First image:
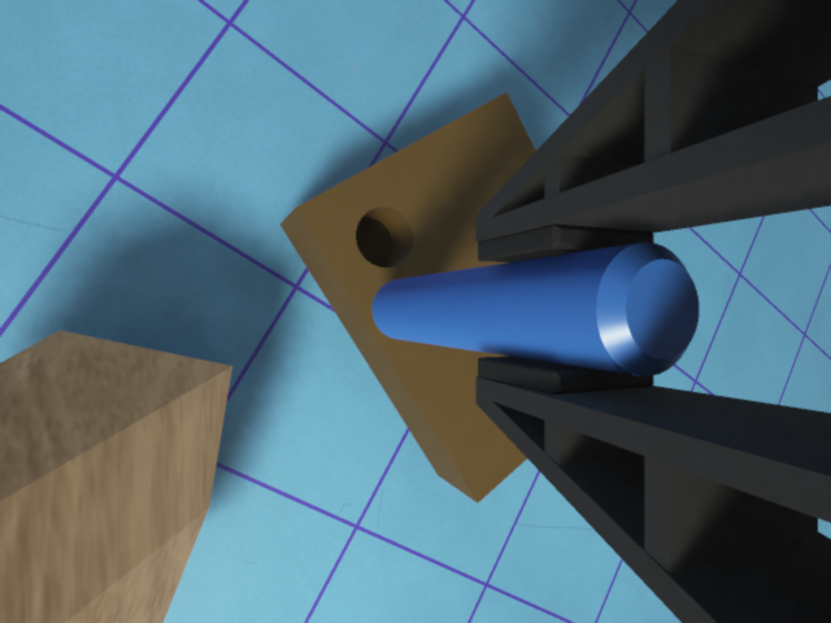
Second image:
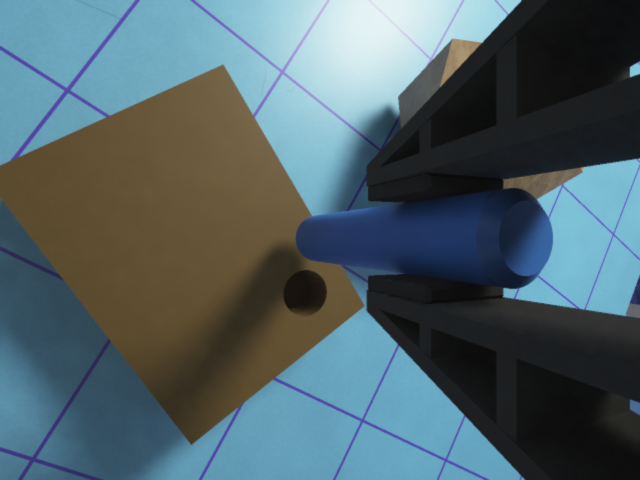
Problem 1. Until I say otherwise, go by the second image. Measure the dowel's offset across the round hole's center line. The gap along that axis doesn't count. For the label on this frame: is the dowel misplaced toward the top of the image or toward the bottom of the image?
Top

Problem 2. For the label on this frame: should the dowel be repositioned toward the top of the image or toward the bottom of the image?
Bottom

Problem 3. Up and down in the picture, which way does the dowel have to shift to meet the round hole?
Down

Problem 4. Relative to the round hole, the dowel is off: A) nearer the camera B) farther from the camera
A

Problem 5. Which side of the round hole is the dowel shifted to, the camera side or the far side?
The camera side, 2.9 mm.

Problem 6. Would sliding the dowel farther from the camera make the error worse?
No
